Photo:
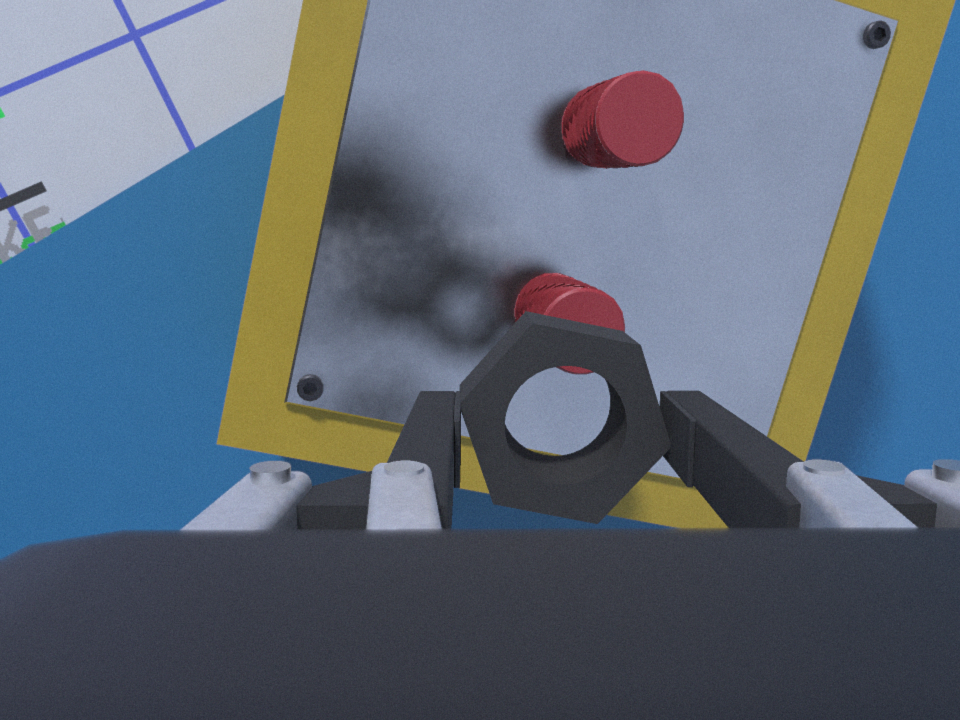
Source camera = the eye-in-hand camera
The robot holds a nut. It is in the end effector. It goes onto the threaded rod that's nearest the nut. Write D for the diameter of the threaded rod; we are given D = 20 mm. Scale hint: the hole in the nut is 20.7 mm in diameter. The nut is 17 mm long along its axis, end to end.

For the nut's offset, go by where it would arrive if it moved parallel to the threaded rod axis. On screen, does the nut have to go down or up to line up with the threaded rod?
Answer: Up
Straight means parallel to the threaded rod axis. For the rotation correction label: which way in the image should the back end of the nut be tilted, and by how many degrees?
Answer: Right, 8°
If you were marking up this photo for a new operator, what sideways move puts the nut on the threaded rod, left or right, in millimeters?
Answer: Right, 12.1 mm
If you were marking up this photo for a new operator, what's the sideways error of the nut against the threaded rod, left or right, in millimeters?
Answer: Left, 12.1 mm
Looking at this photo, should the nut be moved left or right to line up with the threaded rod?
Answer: It should be moved right.
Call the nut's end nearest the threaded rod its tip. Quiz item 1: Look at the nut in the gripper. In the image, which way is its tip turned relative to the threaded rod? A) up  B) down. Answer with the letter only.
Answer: B
